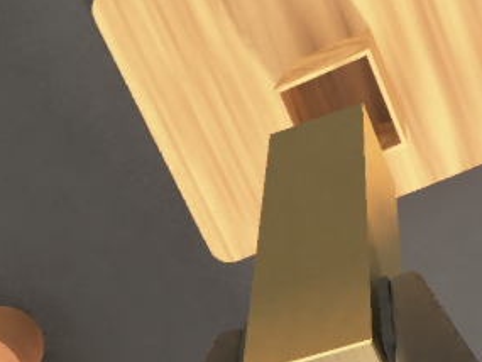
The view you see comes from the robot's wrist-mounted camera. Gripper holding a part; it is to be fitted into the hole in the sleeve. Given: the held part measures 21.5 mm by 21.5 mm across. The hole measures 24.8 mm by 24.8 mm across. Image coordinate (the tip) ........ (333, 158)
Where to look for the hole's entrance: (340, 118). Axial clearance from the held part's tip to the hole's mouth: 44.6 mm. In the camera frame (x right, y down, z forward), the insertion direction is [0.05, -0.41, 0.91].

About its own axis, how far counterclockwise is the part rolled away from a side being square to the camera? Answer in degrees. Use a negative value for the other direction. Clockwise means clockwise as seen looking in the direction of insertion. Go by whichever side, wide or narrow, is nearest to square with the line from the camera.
21.4

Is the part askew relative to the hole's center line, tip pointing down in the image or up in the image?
up

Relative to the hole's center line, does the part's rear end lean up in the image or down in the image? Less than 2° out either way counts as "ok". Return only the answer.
down

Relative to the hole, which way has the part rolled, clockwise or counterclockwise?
clockwise

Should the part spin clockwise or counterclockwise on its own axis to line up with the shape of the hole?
counterclockwise

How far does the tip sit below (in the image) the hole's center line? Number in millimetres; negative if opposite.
-0.4

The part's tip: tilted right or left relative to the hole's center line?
left
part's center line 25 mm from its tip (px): (332, 221)
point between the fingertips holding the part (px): (323, 319)
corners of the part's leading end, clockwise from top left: (269, 133), (362, 101), (394, 183), (306, 211)
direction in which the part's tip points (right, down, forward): [0.01, -0.64, 0.77]
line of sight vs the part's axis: 29.9°
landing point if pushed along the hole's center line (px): (340, 116)
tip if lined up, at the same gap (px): (334, 160)
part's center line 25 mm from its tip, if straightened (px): (328, 190)
